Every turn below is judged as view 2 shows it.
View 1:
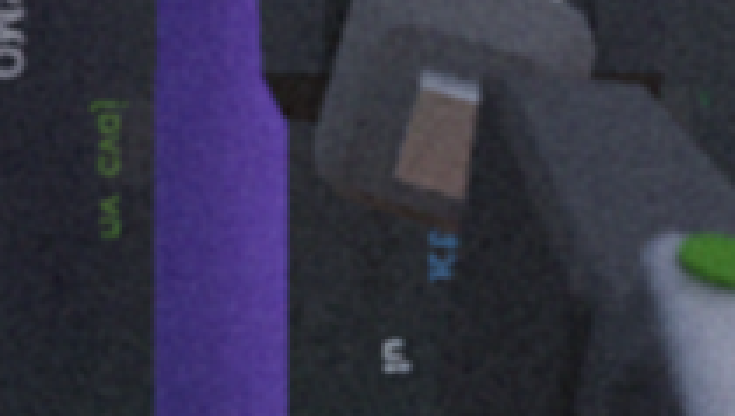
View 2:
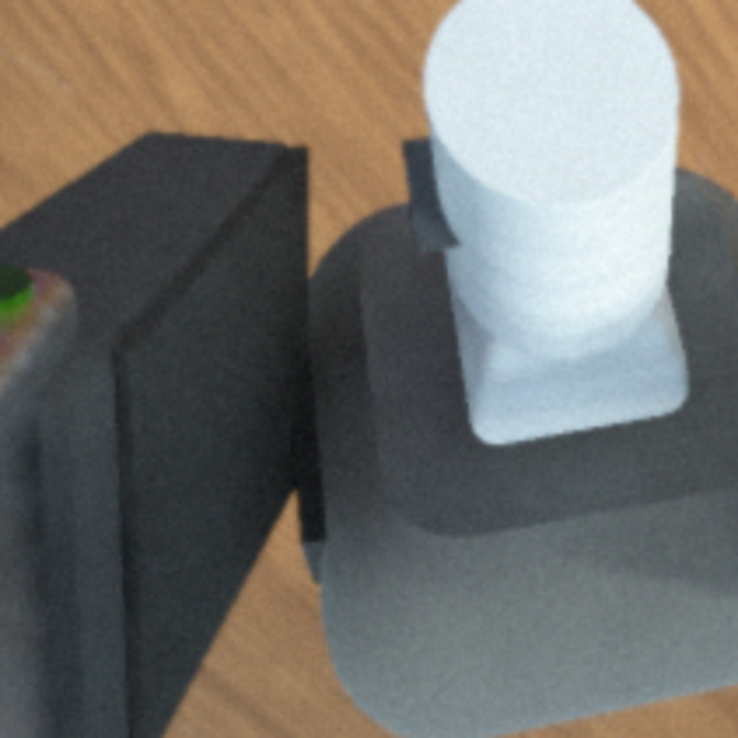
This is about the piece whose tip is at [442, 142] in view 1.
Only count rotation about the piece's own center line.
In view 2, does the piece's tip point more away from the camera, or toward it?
away
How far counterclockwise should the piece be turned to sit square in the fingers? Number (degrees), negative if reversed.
-17
